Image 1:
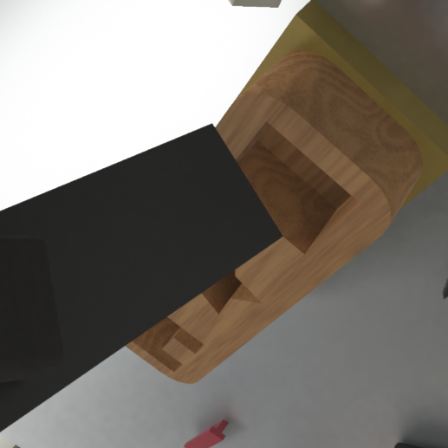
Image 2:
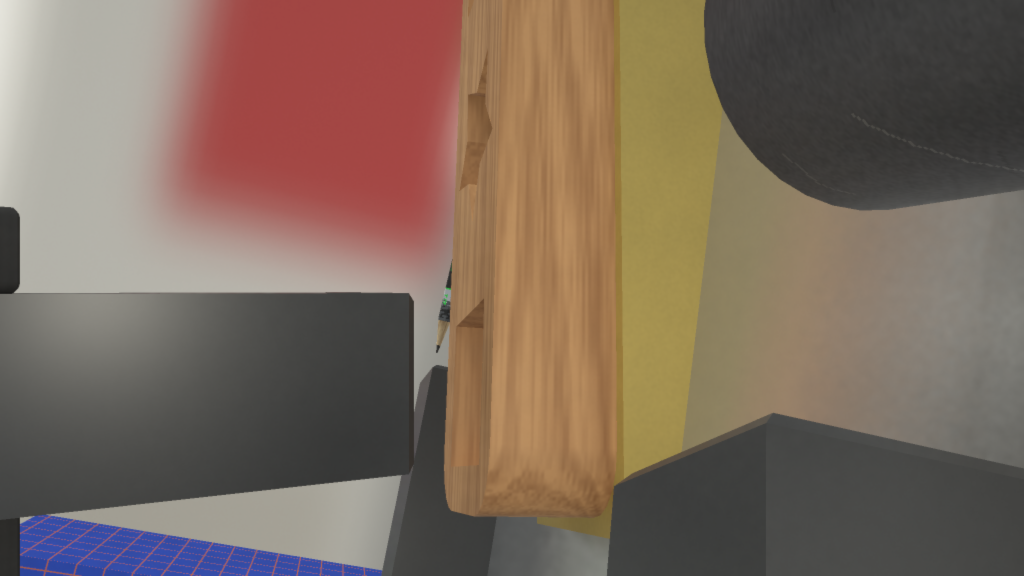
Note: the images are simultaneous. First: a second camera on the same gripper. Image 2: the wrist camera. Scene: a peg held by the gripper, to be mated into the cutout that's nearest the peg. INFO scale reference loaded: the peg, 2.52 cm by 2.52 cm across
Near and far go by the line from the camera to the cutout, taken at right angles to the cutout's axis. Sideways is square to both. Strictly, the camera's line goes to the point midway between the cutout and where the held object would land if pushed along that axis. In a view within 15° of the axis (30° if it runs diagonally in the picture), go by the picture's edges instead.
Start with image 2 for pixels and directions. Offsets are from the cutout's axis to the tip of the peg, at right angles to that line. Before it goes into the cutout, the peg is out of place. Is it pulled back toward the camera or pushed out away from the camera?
Pulled back
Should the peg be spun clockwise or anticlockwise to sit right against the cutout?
anticlockwise
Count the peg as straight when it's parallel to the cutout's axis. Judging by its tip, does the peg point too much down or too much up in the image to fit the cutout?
up
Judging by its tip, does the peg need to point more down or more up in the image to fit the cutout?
down
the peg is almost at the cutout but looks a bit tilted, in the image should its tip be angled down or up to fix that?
its tip should be angled down.
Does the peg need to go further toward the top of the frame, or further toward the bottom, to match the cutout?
Further toward the bottom
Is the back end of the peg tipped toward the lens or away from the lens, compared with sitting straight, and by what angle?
Toward the lens, 14°
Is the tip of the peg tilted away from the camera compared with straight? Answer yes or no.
yes
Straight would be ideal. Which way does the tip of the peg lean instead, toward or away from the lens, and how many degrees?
Away from the lens, 14°
